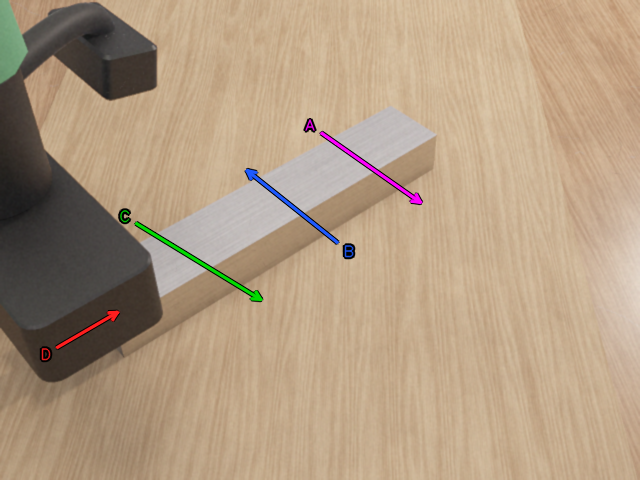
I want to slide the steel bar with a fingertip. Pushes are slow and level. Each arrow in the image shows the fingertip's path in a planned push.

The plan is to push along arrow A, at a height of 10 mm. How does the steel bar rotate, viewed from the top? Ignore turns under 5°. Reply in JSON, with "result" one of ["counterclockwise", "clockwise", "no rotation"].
{"result": "clockwise"}
